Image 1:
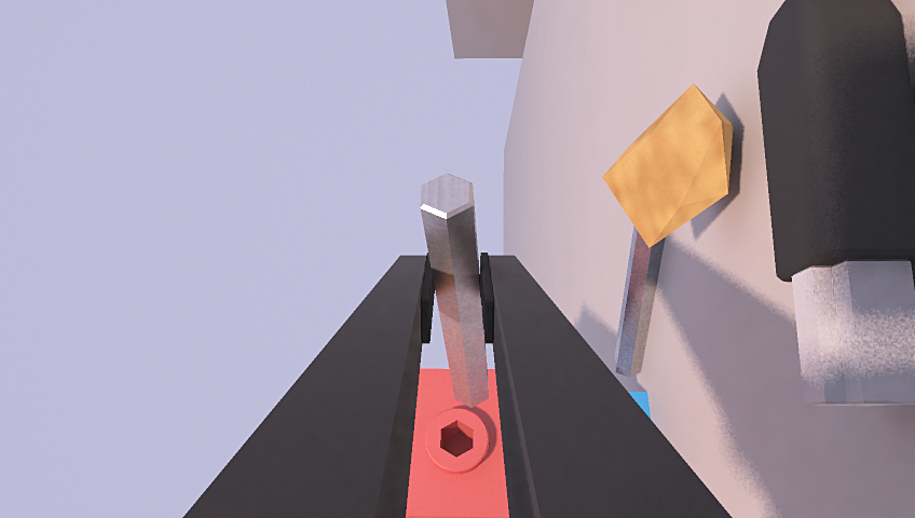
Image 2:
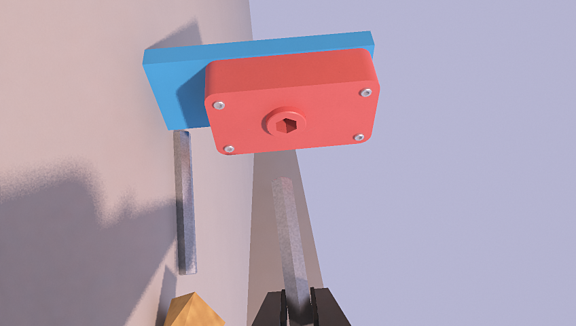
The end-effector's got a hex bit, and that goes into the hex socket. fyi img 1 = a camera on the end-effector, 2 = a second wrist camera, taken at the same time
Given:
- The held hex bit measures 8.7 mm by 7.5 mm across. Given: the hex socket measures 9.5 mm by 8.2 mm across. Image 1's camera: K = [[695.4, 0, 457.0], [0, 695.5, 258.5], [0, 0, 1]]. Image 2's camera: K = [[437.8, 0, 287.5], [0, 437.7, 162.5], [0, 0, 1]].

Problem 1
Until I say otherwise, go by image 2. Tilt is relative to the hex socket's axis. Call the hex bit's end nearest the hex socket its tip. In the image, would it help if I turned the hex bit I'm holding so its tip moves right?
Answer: Yes
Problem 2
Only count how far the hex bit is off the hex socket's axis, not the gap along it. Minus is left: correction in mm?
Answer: 4.1 mm
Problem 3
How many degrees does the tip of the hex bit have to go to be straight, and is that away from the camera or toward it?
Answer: 4°, away from the camera
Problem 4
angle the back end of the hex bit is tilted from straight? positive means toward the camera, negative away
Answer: -4°
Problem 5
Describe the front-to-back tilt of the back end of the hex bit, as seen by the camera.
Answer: Leaning away from the camera
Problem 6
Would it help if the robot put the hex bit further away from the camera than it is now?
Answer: No
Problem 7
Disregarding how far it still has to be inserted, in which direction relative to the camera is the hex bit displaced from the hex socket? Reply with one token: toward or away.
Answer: away
